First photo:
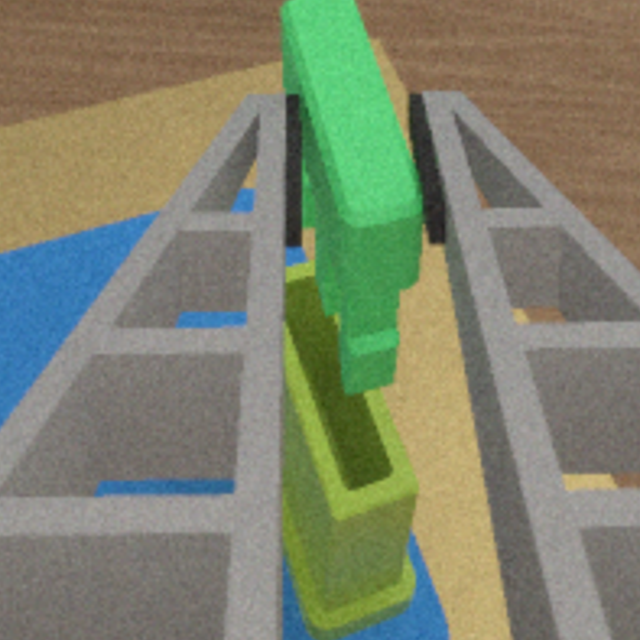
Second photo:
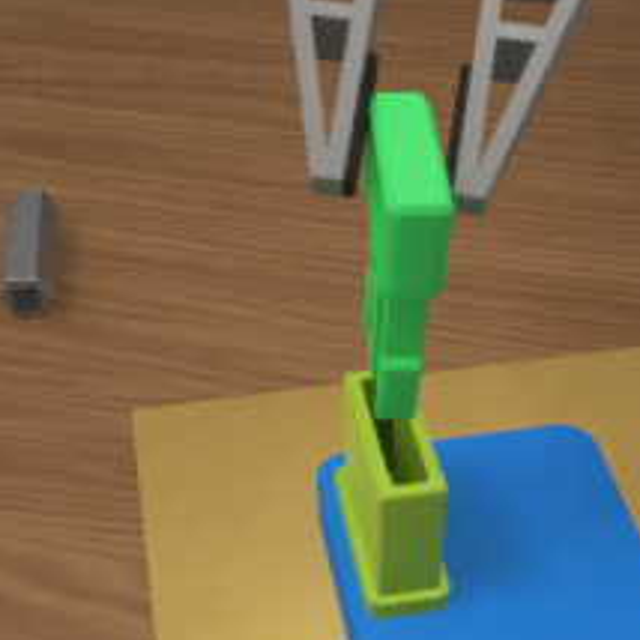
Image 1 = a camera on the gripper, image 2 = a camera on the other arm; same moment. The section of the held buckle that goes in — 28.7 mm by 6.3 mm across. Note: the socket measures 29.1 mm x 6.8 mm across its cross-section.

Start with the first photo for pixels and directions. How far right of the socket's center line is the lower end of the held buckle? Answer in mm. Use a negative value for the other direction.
0.6

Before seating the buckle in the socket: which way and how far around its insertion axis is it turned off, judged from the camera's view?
clockwise 6.5°

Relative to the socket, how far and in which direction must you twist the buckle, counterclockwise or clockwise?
Twist it 6.5° counterclockwise.

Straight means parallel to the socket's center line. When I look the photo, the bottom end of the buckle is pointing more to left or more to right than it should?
right

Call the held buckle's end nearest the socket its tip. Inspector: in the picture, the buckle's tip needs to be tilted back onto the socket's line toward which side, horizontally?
Left

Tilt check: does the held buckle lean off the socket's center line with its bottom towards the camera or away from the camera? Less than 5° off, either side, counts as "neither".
neither

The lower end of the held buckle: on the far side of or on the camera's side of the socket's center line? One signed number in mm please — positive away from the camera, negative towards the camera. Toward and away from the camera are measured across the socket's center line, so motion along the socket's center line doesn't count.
2.5

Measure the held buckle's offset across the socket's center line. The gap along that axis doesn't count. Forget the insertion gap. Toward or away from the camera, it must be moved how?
Toward the camera

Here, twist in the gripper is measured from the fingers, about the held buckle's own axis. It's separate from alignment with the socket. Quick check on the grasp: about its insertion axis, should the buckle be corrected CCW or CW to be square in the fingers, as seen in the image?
CW

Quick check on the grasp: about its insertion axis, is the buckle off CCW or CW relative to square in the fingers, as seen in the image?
CCW

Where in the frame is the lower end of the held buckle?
(343, 292)

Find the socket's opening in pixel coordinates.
(330, 374)

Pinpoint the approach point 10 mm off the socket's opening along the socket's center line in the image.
(334, 332)

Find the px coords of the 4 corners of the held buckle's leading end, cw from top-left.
(298, 212), (342, 203), (395, 384), (345, 396)

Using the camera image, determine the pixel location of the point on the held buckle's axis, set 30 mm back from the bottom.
(346, 143)

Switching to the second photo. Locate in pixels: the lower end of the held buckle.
(388, 368)

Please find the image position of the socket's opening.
(393, 428)

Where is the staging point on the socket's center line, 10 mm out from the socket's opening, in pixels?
(394, 383)

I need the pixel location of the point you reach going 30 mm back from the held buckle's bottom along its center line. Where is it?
(404, 204)

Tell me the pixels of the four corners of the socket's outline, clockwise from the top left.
(359, 379), (395, 374), (430, 481), (391, 486)

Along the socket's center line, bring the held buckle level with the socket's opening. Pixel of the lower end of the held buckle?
(386, 436)

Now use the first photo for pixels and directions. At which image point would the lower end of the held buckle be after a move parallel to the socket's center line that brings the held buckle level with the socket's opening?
(336, 357)

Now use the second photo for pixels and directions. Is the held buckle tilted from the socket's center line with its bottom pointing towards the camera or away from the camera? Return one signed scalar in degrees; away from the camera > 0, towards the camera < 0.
-0.3
